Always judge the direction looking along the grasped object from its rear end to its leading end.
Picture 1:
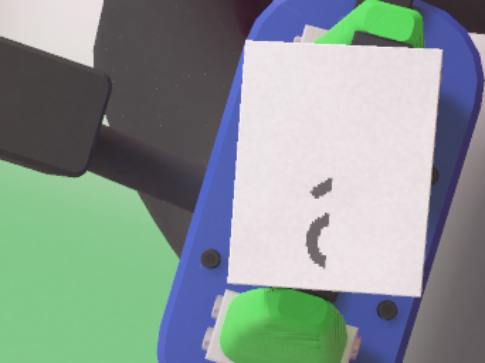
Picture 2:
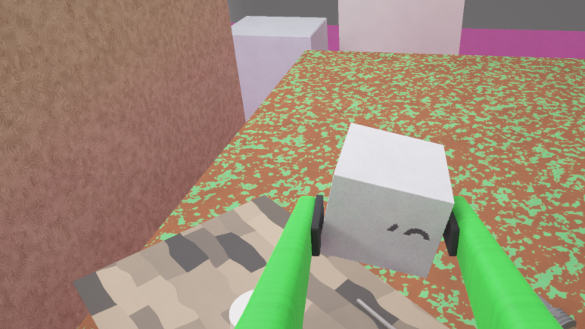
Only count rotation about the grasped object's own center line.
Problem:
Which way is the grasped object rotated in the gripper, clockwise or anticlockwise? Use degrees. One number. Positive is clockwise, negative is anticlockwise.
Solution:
12.3

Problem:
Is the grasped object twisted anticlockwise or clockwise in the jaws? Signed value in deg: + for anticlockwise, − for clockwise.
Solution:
-12.3
